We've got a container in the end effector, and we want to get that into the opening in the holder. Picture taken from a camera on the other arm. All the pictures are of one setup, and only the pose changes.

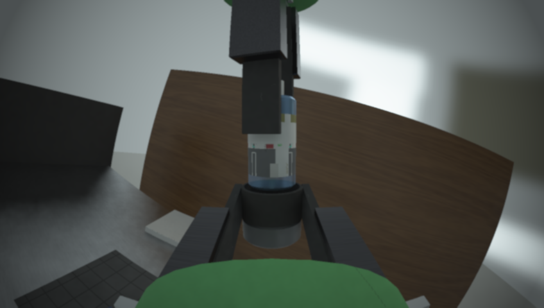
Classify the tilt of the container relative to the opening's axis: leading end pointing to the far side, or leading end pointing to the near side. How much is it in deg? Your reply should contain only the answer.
0°

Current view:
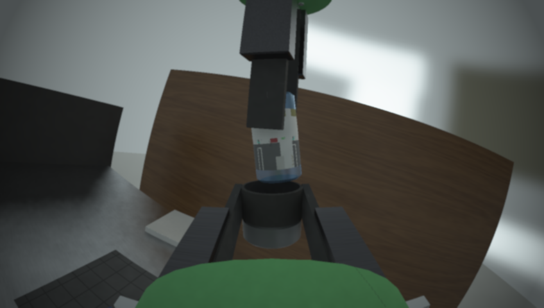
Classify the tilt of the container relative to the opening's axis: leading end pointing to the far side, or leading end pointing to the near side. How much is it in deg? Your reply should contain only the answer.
near side, 1°

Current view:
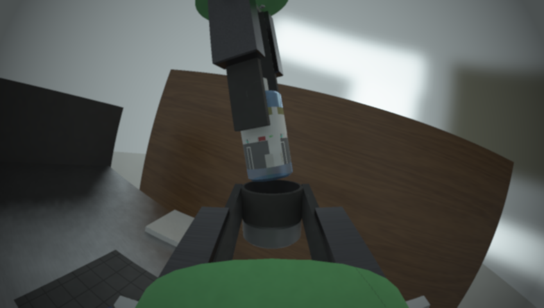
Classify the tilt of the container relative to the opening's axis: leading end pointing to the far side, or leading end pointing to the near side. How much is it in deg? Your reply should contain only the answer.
near side, 3°

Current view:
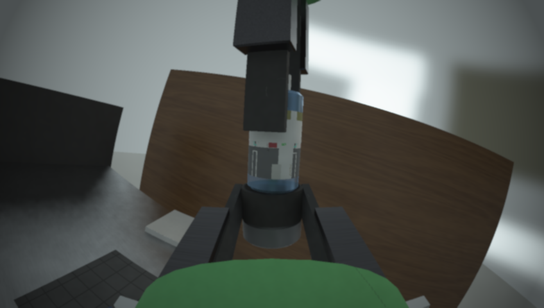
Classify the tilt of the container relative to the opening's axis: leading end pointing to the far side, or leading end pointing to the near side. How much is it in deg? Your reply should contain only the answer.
far side, 1°

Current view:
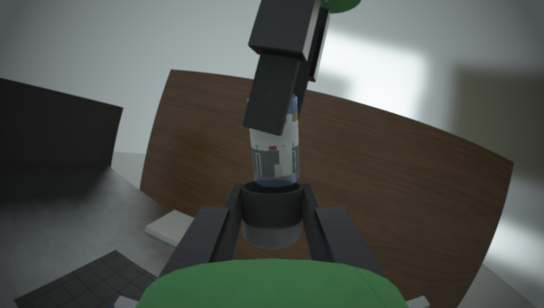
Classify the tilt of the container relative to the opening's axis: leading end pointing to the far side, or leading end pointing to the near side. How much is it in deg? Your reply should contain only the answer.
far side, 11°

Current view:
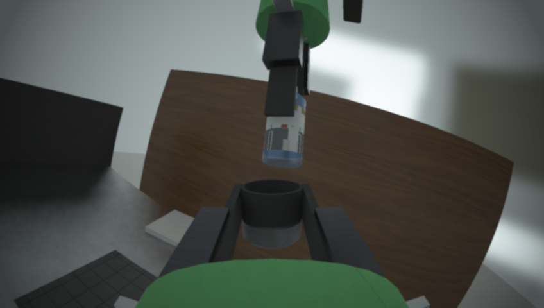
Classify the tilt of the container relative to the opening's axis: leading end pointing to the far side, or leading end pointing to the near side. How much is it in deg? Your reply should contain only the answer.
near side, 18°

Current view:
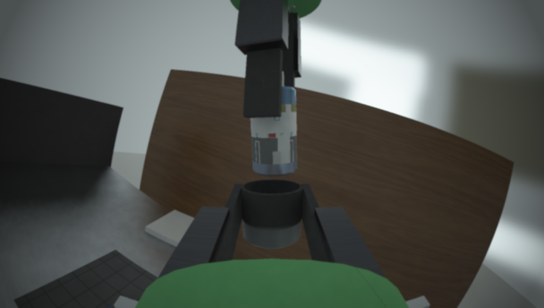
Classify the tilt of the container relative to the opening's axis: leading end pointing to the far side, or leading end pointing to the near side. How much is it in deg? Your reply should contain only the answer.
far side, 6°

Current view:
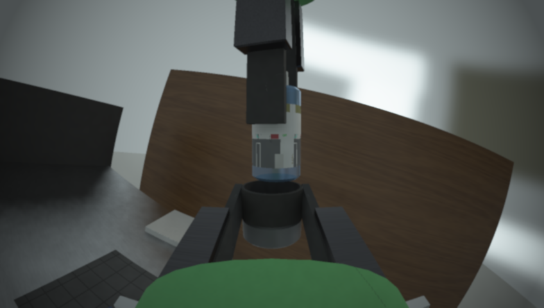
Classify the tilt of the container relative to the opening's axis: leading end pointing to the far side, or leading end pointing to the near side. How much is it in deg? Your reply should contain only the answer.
0°
